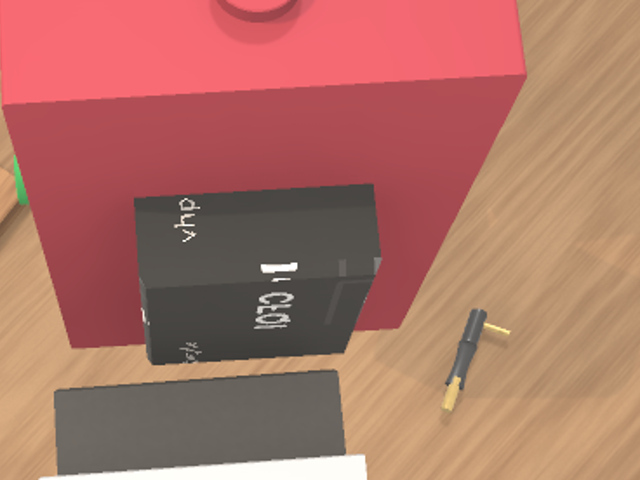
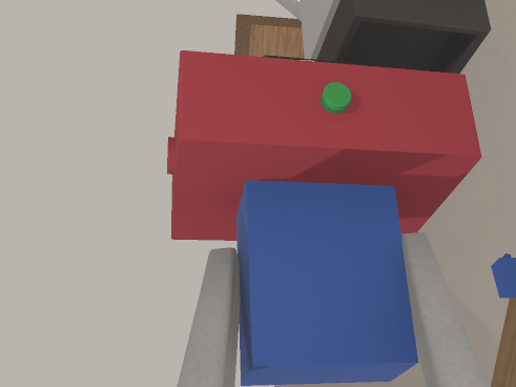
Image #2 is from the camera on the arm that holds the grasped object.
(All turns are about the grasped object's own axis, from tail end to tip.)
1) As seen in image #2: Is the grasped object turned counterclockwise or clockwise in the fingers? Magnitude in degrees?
15° clockwise
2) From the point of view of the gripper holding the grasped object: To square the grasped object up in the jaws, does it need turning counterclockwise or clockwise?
Counterclockwise
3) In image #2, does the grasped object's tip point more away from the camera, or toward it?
Away
